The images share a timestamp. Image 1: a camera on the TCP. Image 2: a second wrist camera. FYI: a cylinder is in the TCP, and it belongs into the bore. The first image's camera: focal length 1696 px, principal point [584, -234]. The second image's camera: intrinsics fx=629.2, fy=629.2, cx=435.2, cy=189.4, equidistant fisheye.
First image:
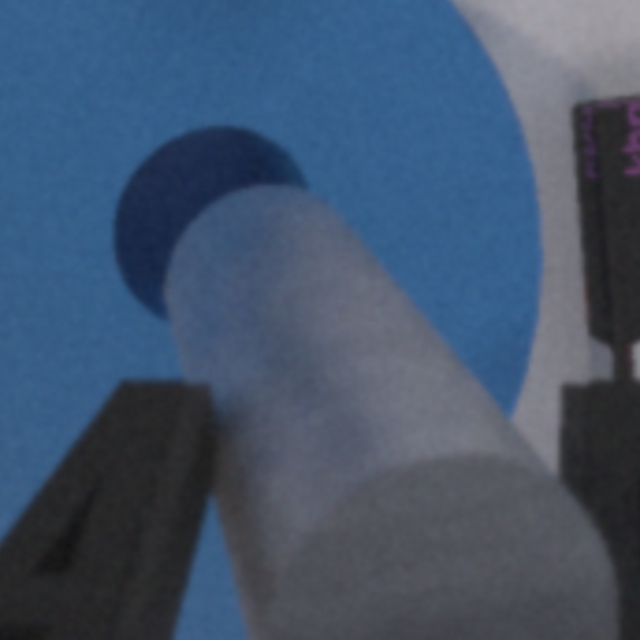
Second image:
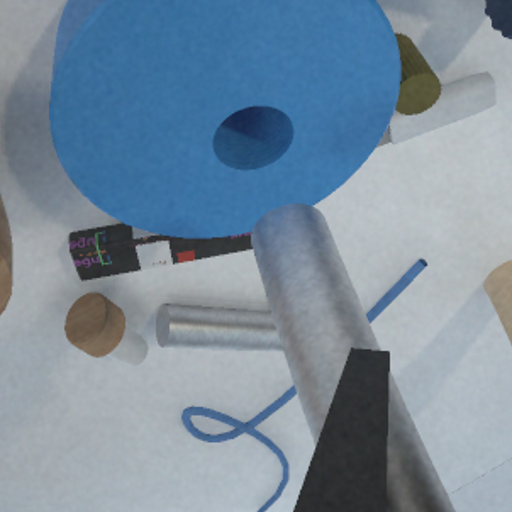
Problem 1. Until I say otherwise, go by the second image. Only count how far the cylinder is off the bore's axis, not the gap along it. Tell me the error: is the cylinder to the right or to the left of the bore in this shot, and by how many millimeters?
To the right, 1.0 millimeters
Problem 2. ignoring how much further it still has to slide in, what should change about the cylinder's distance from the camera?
make it farther
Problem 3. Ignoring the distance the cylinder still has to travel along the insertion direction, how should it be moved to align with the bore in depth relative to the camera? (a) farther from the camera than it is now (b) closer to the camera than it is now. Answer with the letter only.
a
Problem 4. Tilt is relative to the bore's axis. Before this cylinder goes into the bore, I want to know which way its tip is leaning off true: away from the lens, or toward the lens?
Away from the lens
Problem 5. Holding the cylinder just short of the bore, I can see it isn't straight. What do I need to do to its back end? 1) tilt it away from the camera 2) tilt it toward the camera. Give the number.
1
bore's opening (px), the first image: [215, 227]
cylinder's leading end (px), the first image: [265, 282]
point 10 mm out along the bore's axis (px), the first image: [231, 241]
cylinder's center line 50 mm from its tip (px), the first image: [352, 454]
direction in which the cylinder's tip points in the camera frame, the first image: [-0.29, 0.06, 0.95]
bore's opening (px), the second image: [253, 139]
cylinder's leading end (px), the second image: [289, 233]
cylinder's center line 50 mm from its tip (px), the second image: [356, 415]
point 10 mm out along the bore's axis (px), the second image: [261, 163]
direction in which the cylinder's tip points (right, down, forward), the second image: [-0.39, -0.64, 0.66]
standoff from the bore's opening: 36.1 mm
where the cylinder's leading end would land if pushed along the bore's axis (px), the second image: [256, 134]
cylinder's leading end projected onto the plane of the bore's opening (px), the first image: [202, 222]
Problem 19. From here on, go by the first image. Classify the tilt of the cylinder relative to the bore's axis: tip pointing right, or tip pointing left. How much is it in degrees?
right, 5°
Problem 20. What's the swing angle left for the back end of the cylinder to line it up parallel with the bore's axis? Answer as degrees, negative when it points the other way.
-5
